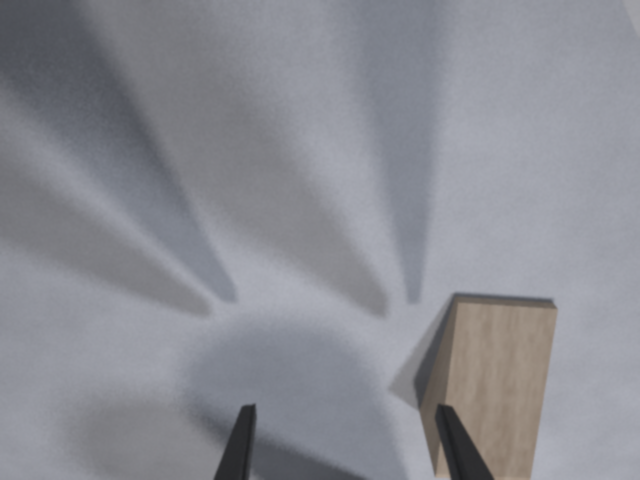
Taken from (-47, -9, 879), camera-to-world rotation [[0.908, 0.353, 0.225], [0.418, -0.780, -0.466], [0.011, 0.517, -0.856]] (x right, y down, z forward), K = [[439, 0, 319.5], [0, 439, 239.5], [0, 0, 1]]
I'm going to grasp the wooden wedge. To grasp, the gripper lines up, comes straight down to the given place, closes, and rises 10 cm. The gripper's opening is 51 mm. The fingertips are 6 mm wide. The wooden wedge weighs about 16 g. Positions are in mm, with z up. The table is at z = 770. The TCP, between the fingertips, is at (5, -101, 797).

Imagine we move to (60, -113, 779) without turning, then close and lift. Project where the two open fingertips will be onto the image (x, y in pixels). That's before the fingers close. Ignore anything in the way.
(395, 429) and (537, 429)

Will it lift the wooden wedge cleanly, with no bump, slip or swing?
Yes.

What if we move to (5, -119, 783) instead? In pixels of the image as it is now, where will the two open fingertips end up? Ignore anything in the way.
(242, 407) and (396, 407)
